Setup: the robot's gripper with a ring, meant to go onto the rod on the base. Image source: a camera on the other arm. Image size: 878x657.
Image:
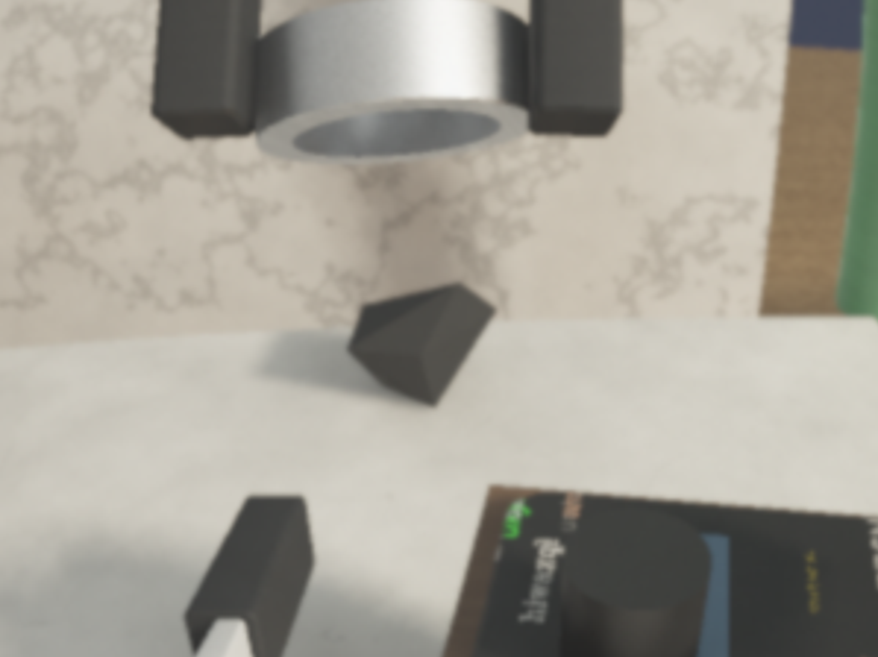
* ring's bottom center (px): x=396, y=135
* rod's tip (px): x=637, y=556
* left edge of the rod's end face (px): x=561, y=557
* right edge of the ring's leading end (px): x=538, y=122
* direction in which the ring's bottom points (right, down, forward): [0.08, 0.99, 0.14]
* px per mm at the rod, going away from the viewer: 4.9
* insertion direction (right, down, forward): [0.01, 0.78, 0.63]
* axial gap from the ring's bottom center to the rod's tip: 5.70 cm
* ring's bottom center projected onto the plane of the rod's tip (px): x=427, y=516
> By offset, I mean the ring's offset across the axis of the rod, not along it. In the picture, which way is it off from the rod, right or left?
left
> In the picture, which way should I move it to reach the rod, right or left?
right
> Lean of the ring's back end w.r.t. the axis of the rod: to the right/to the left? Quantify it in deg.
left, 4.1°
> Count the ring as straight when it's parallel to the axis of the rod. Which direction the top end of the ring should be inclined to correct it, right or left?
It should be inclined to the right.
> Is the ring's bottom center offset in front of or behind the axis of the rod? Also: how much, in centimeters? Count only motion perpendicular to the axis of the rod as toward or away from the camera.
behind, 0.90 cm
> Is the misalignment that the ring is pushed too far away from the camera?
Yes
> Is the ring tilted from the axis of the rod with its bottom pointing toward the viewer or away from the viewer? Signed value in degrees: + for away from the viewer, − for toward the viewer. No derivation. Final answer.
-30.6
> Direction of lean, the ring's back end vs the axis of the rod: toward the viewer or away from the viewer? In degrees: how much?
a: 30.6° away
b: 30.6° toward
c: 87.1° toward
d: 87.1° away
a
